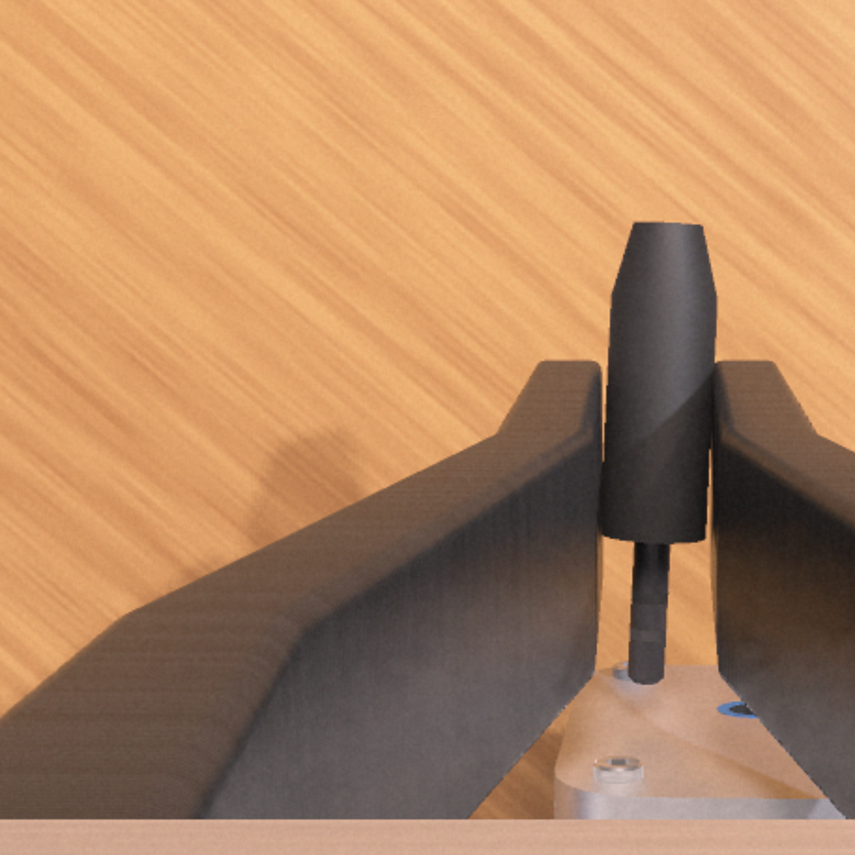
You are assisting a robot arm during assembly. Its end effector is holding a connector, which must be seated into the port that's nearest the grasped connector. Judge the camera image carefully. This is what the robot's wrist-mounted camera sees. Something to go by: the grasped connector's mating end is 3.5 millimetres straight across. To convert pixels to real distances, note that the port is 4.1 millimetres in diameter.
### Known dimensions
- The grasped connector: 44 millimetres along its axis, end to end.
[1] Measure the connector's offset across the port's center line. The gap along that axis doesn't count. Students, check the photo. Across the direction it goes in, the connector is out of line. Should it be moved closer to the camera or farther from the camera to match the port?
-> Farther

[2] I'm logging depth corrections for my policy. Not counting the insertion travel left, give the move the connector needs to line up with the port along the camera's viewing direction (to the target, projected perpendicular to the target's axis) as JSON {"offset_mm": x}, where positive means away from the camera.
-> {"offset_mm": 4}

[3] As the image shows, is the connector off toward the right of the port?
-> No

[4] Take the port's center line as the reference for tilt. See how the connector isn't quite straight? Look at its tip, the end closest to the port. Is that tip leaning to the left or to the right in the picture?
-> Left

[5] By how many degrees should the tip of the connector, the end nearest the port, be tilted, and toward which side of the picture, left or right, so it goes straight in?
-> 2.6° to the right
